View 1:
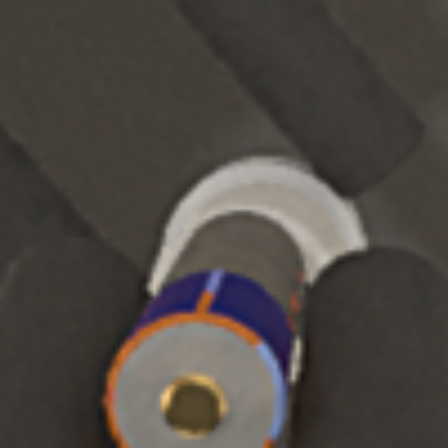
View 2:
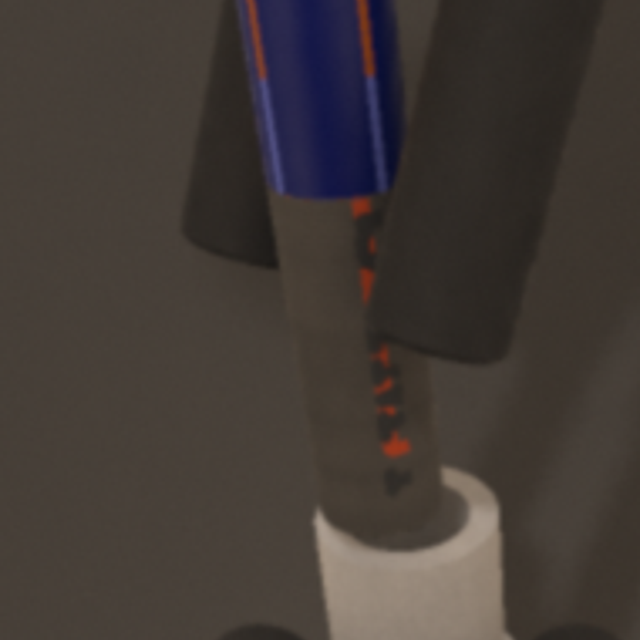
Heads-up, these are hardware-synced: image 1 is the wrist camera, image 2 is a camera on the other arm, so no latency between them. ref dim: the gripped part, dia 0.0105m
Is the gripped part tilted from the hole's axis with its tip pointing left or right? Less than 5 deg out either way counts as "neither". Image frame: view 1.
neither
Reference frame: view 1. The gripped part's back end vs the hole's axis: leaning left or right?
Right
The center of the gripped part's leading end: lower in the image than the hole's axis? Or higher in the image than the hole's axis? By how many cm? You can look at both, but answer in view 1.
0.26 cm higher
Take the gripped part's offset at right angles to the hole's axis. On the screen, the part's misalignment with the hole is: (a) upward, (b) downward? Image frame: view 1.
(a) upward
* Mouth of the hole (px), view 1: (244, 300)
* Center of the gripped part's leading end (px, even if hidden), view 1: (242, 273)
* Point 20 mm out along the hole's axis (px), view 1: (219, 351)
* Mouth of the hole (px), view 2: (407, 514)
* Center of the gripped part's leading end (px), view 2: (382, 505)
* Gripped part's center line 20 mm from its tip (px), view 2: (354, 286)
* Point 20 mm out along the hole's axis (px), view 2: (388, 305)
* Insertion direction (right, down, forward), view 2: [0.00, 0.78, 0.62]
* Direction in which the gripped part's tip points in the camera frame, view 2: [0.02, 0.80, 0.60]
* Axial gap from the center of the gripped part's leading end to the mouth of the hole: 0.23 cm
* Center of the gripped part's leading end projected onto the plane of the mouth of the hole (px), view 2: (385, 528)
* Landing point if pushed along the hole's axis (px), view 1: (244, 268)
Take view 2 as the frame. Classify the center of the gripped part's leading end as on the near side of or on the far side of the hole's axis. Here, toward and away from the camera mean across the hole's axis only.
Near side
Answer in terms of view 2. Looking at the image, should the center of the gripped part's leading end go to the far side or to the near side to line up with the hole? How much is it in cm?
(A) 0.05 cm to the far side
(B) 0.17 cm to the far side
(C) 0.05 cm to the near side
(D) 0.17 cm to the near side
B
